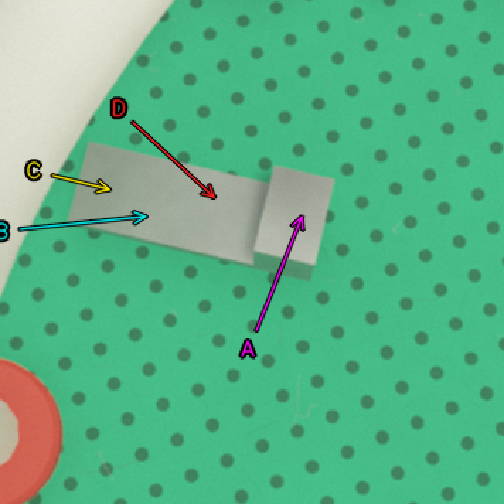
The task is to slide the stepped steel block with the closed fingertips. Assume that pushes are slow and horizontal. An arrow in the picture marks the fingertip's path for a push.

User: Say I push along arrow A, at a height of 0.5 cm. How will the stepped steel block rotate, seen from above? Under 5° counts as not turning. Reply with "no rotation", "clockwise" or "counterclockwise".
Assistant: counterclockwise
